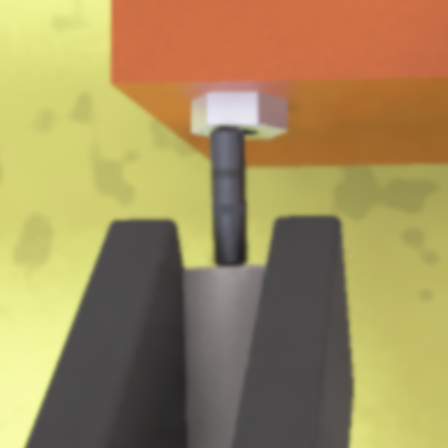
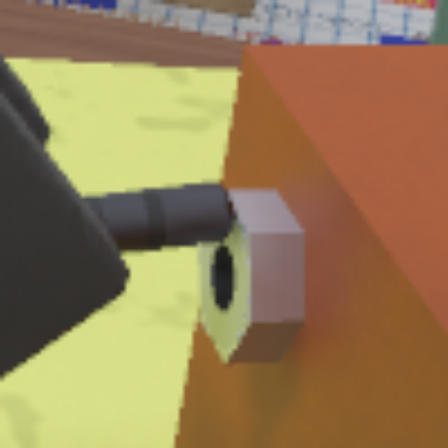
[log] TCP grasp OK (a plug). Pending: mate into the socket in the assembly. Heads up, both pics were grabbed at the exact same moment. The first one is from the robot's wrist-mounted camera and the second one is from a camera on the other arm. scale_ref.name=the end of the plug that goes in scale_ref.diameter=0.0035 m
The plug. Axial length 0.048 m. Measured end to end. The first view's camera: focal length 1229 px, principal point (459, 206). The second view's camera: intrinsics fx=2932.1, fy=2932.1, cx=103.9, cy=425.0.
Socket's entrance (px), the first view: (239, 131)
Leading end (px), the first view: (227, 127)
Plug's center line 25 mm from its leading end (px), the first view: (233, 376)
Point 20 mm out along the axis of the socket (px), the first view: (240, 325)
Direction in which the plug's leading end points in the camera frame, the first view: [-0.03, -1.00, 0.01]
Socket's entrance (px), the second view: (223, 277)
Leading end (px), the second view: (227, 210)
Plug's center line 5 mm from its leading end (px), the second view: (143, 220)
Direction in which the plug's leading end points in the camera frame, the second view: [0.96, -0.13, 0.25]
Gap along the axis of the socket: 0.3 mm
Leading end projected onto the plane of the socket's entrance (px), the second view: (231, 210)
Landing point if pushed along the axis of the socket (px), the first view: (227, 124)

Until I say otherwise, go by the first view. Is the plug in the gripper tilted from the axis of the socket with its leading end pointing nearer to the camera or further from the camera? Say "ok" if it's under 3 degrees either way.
Nearer

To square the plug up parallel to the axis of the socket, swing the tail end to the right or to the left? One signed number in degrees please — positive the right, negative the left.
-1

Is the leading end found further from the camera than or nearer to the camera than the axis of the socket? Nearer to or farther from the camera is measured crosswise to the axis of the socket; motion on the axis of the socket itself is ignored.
Nearer

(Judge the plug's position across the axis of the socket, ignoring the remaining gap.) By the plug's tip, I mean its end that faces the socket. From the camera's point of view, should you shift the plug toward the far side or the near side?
The far side

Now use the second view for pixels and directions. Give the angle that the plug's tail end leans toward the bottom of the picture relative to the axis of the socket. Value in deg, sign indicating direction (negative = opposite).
6

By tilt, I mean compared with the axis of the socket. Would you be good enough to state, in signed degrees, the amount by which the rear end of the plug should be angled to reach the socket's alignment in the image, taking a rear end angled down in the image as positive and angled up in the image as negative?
-6°

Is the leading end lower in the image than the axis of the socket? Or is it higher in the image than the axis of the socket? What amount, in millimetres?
Higher, 3.8 mm
